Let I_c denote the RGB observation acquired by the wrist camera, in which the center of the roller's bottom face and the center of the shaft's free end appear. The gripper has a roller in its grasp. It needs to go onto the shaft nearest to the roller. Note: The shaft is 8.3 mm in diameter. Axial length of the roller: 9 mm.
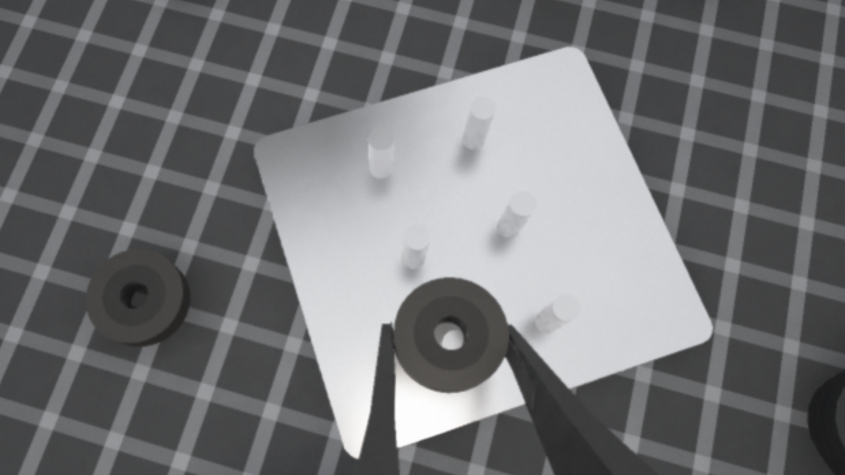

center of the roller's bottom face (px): (447, 338)
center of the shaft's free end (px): (456, 343)
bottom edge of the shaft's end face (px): (456, 357)
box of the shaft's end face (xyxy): [442, 330, 470, 357]
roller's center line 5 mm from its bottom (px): (449, 335)
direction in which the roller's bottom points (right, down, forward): [0.00, 0.24, 0.97]
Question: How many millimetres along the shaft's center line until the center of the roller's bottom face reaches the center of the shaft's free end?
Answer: Unclear when looking along the axis: roughly 0 to 14 mm. A look from the side would help.
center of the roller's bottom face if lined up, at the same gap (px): (456, 343)
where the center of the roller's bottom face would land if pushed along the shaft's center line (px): (447, 338)
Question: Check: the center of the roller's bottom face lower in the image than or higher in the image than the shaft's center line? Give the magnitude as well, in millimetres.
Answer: higher, 1.6 mm
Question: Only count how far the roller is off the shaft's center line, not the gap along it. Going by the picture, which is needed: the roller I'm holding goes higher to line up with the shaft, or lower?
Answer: lower
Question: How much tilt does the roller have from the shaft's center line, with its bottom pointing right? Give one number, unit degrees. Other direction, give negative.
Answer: 0
